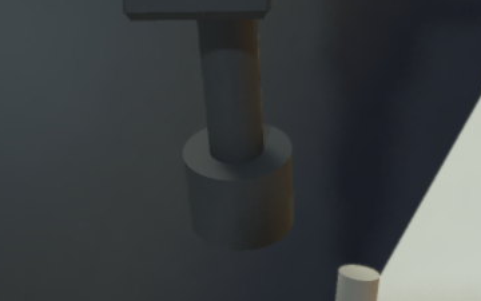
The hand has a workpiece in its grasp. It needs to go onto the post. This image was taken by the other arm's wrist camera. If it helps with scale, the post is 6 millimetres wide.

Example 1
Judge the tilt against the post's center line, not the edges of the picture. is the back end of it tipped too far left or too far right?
left

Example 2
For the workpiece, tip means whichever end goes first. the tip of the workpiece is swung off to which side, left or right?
right

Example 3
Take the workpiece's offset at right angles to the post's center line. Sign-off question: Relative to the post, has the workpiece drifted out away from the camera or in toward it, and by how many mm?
Out away from the camera, 6 mm

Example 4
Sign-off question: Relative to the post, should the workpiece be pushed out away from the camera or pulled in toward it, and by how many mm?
In toward the camera, 6 mm

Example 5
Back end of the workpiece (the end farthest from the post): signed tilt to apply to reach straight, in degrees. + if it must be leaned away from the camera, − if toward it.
21°

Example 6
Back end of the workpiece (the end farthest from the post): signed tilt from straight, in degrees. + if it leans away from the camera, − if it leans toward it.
-21°

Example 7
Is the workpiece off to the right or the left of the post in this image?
The left

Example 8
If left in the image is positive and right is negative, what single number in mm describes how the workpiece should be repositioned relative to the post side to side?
-19 mm
